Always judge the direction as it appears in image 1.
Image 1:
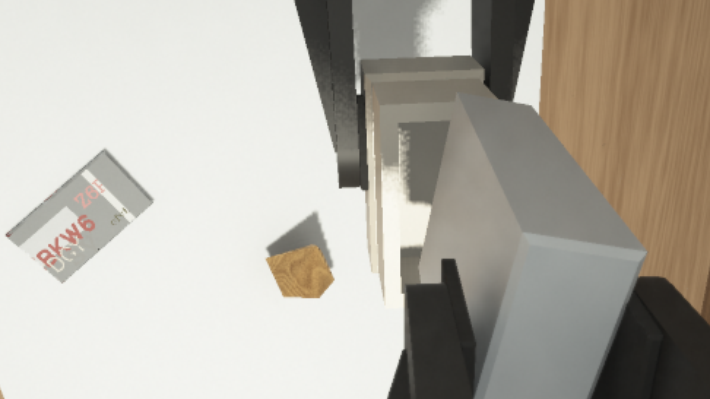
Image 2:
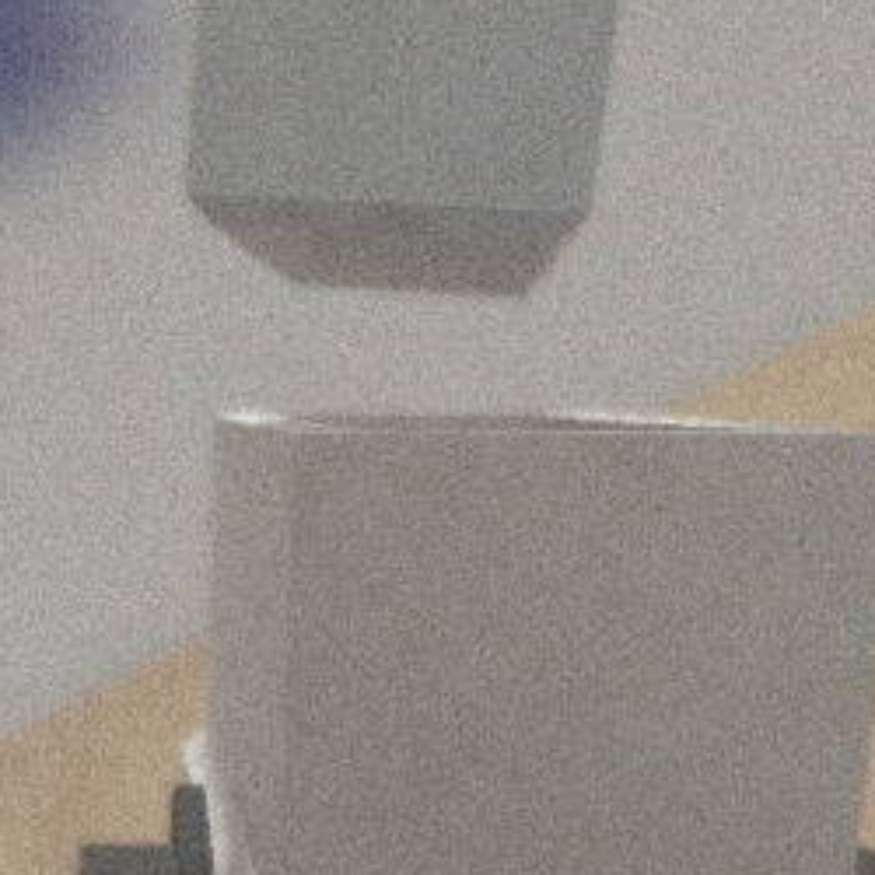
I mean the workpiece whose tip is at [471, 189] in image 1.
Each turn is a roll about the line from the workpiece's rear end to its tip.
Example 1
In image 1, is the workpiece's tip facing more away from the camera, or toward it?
Away
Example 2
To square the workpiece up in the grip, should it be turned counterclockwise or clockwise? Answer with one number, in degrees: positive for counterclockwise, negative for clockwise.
11.4
